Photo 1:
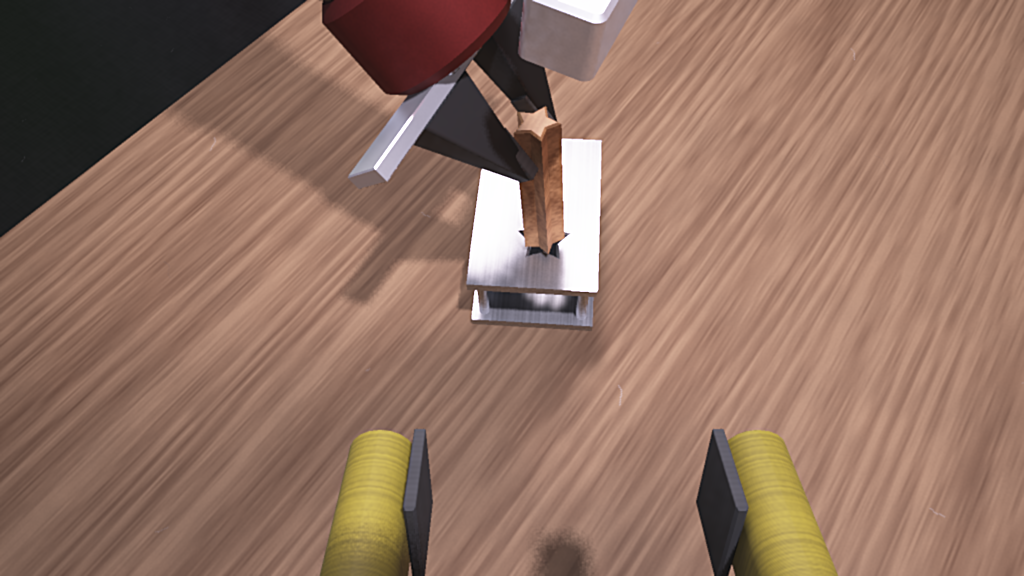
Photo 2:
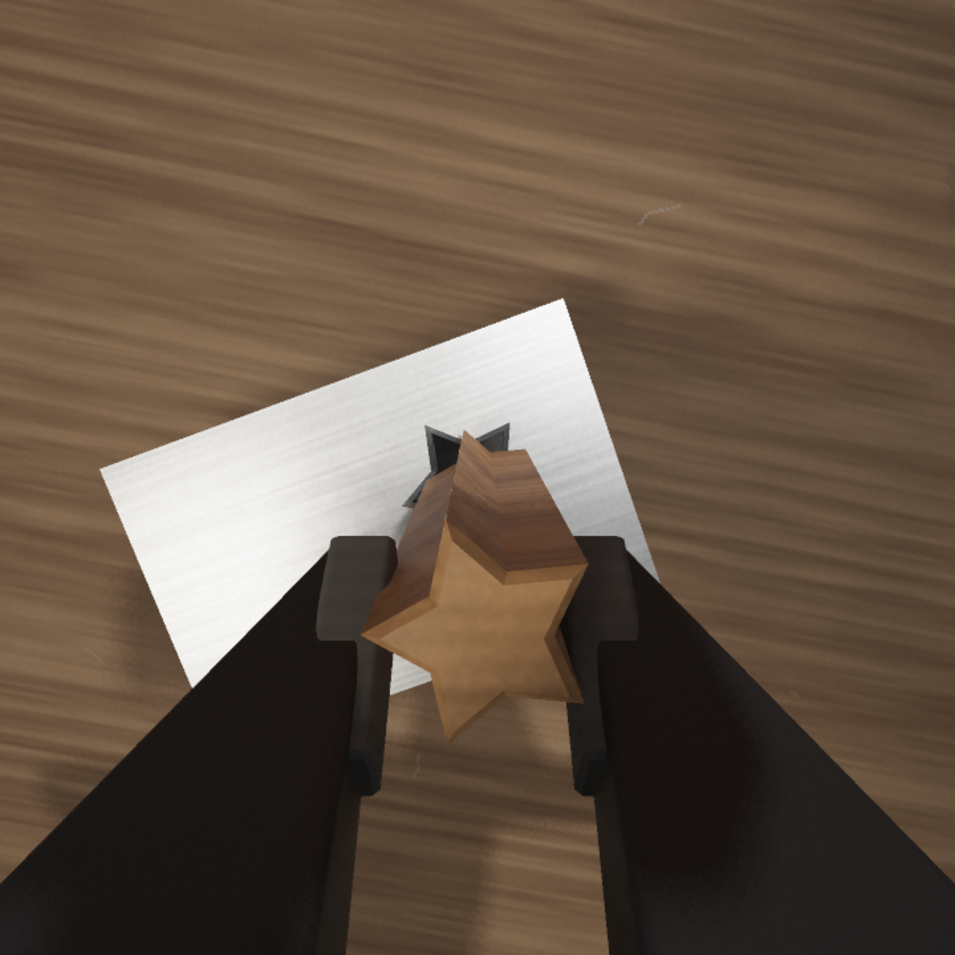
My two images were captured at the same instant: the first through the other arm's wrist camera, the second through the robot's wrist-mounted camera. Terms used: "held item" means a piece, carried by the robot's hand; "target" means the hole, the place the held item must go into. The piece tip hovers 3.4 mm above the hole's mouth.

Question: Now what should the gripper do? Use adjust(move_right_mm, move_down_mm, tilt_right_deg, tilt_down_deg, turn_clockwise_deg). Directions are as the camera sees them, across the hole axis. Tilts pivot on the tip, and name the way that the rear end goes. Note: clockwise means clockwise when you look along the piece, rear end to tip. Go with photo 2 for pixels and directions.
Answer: adjust(-2.0, 0.7, 0, -3, -20)

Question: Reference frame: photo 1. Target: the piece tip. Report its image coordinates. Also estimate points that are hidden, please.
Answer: (543, 238)

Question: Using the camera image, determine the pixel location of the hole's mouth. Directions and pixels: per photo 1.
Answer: (543, 239)

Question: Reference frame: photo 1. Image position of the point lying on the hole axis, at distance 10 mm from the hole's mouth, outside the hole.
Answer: (544, 225)

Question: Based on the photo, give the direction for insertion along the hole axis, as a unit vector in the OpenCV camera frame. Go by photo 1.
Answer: [0.03, 0.52, 0.85]

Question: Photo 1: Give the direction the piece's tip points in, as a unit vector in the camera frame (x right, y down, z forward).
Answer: [0.08, 0.54, 0.84]

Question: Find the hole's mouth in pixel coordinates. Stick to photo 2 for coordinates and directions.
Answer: (469, 481)

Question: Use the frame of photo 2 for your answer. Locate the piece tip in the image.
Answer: (480, 480)

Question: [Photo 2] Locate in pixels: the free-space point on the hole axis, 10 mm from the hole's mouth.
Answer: (468, 488)

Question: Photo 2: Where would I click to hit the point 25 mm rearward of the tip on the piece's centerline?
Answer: (481, 509)

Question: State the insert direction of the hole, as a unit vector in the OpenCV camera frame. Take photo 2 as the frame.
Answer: [0.00, -0.11, 0.99]

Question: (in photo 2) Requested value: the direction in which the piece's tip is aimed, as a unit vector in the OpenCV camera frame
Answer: [0.00, -0.16, 0.99]

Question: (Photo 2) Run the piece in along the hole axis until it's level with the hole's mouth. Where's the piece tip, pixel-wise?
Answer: (480, 477)

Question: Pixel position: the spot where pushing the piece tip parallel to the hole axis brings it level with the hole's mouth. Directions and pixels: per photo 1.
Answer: (543, 242)

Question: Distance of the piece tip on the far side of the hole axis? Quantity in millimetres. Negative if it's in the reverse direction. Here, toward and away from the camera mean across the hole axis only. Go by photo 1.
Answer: -2.2

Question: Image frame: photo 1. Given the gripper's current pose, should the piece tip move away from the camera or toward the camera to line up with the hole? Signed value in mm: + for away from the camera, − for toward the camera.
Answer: 2.2
